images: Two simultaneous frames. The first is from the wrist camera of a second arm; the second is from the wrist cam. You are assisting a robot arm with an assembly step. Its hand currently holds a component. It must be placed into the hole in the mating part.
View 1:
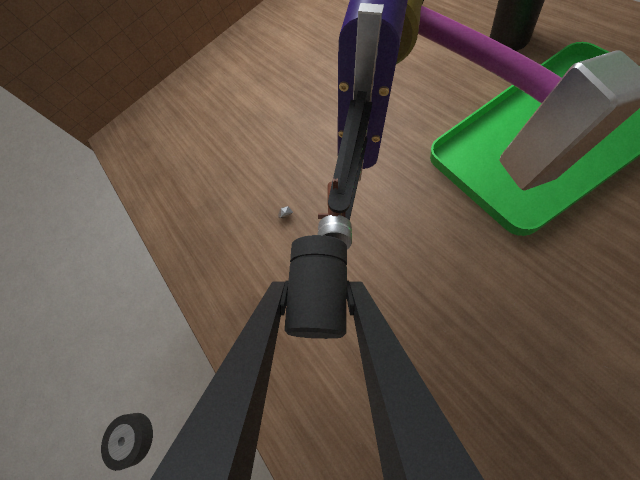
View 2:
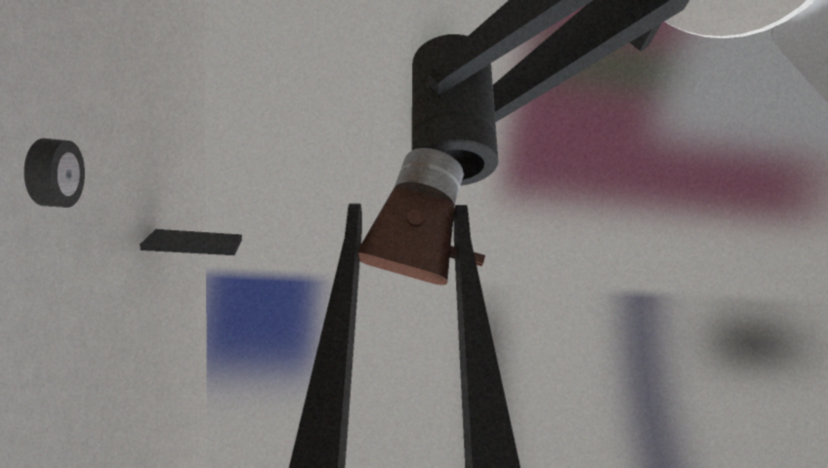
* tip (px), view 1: (334, 243)
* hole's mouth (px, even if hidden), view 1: (319, 245)
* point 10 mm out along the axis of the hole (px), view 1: (320, 223)
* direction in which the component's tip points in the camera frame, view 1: [-0.05, 0.77, -0.64]
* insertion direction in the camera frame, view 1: [-0.04, 0.91, -0.40]
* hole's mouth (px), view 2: (454, 166)
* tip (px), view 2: (434, 165)
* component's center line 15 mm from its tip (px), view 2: (417, 218)
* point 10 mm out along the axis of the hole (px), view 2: (455, 200)
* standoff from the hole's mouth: 3.7 mm
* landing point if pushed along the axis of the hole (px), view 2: (434, 152)
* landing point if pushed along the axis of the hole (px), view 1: (334, 251)

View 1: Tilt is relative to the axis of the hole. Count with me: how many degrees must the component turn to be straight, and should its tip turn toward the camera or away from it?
16 degrees, away from the camera.

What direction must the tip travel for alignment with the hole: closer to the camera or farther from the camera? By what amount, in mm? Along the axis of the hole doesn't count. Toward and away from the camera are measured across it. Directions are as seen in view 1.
5.5 mm closer

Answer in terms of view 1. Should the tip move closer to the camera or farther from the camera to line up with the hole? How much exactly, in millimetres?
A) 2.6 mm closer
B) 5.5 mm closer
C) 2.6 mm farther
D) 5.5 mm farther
B

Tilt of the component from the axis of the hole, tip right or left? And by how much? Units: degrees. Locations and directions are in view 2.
16° right

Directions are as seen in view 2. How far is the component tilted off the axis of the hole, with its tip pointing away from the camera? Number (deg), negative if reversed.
+1

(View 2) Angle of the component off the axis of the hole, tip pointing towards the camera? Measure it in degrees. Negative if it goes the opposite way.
-1
